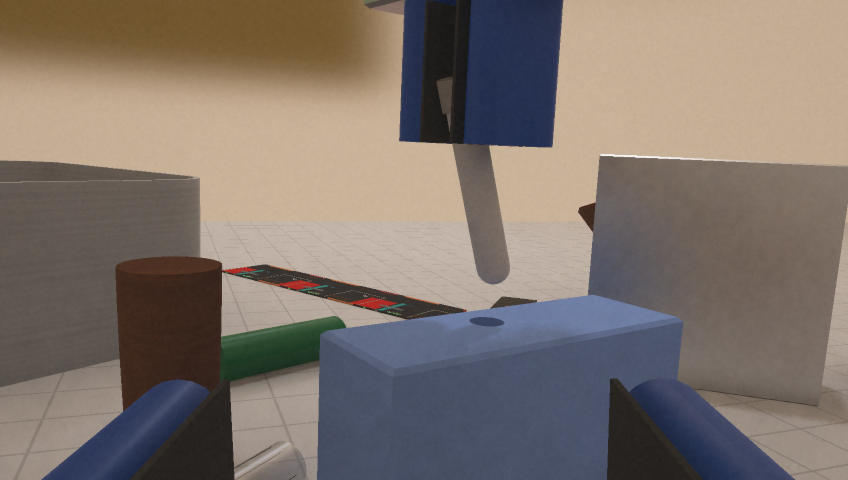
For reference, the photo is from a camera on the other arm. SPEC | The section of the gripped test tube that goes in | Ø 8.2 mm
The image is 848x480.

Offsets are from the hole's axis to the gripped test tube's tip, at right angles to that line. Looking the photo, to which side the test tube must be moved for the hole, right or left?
Left
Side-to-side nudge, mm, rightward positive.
-1.6 mm
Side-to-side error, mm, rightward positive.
1.6 mm
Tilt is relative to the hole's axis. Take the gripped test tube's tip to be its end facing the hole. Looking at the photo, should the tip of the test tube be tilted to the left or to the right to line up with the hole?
To the left.
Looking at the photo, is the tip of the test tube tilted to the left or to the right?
To the right.
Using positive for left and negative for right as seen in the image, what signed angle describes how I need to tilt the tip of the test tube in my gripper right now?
13°
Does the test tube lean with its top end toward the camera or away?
toward
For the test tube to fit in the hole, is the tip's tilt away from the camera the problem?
Yes
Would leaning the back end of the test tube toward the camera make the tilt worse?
Yes
